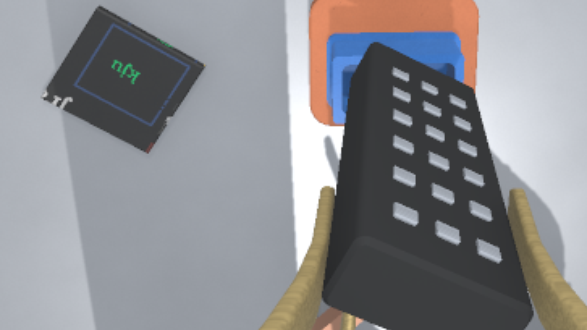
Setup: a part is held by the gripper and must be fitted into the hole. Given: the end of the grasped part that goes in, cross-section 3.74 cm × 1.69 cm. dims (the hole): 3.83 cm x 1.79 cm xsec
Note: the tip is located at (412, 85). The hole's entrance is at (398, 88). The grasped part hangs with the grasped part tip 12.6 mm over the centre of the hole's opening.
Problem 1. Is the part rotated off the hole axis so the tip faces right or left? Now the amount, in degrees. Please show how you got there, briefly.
Tip at (412, 85)
50 mm back along its center line: (419, 182)
If it were straight, that would be at (439, 167)
The difference has a component of 23.0 px left
At about 4.18 px/mm, that's 23.0 / 4.18 = 5.5 mm
Its rear end leans asin(5.5 / 50) = 6° that way, so its tip points right
Answer: right, 6°
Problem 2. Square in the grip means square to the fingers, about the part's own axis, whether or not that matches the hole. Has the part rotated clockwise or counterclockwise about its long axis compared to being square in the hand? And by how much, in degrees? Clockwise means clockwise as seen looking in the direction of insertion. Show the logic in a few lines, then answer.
Across its tip, its midline runs from (363, 61) to (461, 108)
Square in the fingers, that would run from (357, 84) to (468, 86)
So it's rolled about 27° clockwise
Answer: clockwise, 27°
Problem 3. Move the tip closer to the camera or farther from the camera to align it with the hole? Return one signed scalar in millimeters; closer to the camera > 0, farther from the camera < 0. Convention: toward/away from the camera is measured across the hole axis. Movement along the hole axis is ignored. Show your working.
Tip at (412, 85), hole at (398, 88)
Gap along the axis ≈ 12.6 mm
Pushed straight in, it lands at (408, 70)
Its miss has a component of 14.8 px closer to the camera
Scale that way ≈ 2.77 px/mm
Offset = 14.8 / 2.77 = 5.3 mm
Answer: -5.3
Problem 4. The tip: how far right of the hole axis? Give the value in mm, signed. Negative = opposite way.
4.7
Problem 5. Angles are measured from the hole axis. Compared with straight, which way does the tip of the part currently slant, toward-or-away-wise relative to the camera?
Toward the camera
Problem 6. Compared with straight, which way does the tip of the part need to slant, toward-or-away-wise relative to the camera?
Away from the camera
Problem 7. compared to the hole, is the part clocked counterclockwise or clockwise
clockwise
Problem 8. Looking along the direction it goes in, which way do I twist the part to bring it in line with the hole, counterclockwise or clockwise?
Twist it 27° counterclockwise.
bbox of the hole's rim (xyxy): [341, 62, 455, 115]
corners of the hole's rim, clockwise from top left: (341, 65), (455, 62), (453, 111), (341, 115)
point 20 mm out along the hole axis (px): (405, 114)
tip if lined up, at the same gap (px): (403, 104)
